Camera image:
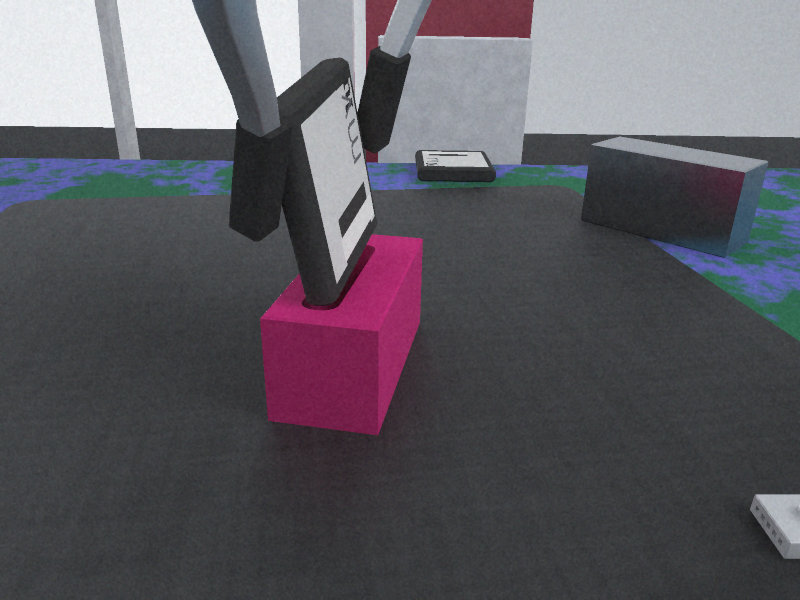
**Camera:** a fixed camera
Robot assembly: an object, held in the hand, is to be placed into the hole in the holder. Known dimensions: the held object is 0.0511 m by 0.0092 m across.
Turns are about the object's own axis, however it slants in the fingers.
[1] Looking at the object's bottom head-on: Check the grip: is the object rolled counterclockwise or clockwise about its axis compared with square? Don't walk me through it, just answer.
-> clockwise
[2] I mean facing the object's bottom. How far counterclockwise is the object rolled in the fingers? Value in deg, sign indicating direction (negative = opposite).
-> -15
